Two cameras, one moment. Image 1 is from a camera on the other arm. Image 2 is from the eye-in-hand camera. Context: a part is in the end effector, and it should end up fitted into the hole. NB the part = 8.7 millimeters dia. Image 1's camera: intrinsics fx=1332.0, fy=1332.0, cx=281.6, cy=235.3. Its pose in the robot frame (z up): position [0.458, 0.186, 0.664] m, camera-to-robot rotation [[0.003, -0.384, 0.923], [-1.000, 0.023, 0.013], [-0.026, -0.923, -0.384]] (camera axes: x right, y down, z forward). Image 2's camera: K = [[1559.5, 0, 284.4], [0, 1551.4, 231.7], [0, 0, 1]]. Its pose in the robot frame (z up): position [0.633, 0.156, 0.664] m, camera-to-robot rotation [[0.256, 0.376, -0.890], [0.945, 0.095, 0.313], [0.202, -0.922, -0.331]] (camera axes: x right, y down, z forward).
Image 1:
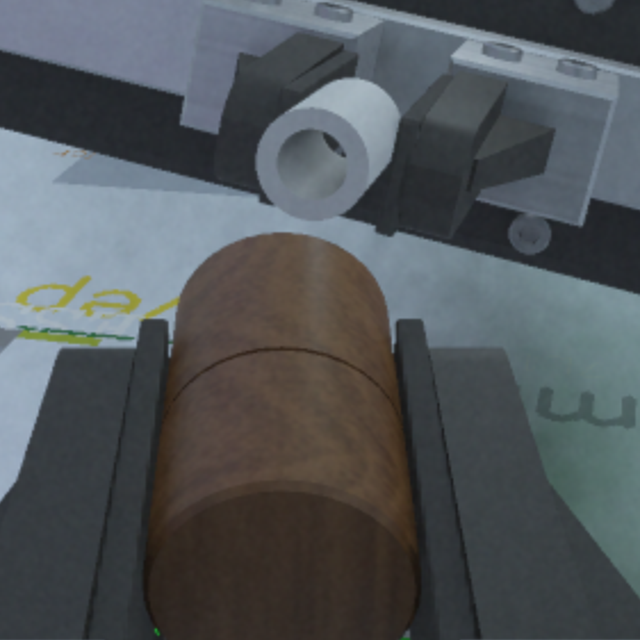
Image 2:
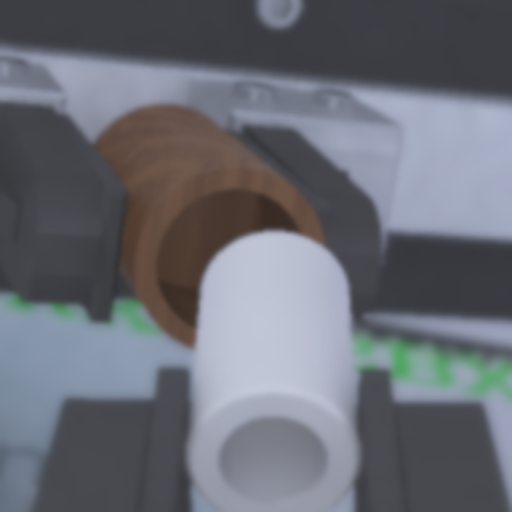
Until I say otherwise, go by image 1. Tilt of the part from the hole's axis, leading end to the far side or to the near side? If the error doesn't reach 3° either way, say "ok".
Near side
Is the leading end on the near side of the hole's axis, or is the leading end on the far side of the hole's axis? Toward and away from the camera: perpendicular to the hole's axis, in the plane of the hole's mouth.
Near side
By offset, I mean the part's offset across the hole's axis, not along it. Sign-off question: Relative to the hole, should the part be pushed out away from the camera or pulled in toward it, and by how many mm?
Out away from the camera, 2.9 mm
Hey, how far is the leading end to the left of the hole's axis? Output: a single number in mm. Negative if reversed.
-2.3
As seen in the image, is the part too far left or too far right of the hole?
Too far right
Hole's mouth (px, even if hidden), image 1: (282, 325)
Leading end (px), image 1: (312, 164)
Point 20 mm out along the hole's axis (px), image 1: (282, 184)
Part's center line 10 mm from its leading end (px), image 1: (338, 140)
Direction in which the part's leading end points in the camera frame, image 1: [-0.24, 0.25, -0.94]
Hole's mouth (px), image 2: (231, 262)
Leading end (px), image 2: (274, 296)
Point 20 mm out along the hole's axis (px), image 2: (316, 359)
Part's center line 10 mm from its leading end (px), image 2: (274, 391)
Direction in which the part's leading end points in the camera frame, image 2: [0.00, -0.47, 0.88]
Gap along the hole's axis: 17.4 mm
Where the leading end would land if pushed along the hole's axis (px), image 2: (206, 220)
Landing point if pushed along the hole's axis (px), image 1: (317, 286)
